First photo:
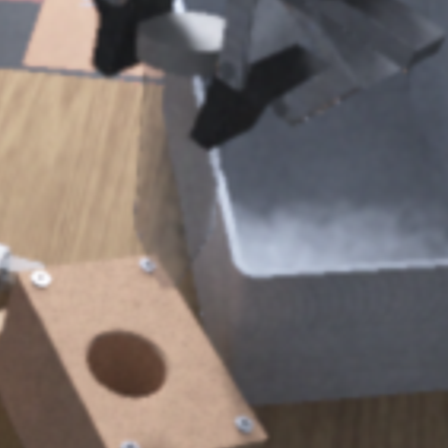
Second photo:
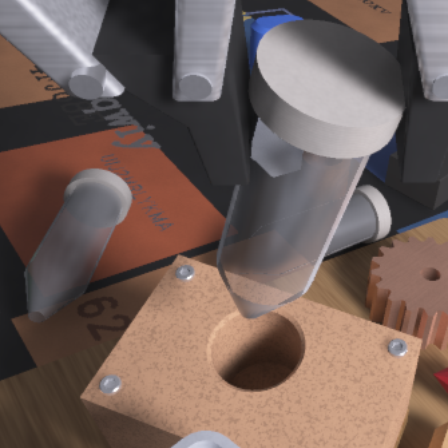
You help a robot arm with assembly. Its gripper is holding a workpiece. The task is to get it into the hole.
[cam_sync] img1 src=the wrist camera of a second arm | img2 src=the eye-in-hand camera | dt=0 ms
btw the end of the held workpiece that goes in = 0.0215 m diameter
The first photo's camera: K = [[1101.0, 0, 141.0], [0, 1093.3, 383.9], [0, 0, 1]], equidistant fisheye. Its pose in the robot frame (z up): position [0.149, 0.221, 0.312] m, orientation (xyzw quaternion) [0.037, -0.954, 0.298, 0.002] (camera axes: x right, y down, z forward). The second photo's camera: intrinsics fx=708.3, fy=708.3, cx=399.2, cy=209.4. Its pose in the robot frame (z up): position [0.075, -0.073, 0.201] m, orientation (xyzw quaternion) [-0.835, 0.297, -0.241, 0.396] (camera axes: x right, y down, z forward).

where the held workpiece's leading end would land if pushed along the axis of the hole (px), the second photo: [259, 366]
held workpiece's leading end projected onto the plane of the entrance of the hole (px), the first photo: [138, 352]
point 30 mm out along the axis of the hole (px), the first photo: [157, 291]
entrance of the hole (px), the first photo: [128, 363]
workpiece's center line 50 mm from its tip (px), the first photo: [183, 119]
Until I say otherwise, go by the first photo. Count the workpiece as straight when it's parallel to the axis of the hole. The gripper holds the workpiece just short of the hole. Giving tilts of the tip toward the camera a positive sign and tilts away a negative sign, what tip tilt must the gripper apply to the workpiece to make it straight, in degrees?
-5.9°
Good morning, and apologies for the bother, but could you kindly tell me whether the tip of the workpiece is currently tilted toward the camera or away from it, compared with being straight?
Toward
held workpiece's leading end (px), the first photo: [167, 283]
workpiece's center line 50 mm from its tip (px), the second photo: [300, 169]
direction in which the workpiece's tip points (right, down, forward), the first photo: [-0.07, 0.77, 0.63]
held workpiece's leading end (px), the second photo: [250, 309]
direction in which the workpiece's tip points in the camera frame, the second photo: [-0.34, 0.62, 0.71]
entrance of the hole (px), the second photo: [256, 346]
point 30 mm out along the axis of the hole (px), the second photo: [247, 286]
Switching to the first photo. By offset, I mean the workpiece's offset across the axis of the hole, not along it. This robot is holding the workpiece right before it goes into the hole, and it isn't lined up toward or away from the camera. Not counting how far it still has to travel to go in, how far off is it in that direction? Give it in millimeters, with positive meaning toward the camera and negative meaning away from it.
-5.7 mm
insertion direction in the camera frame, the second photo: [-0.08, 0.63, 0.77]
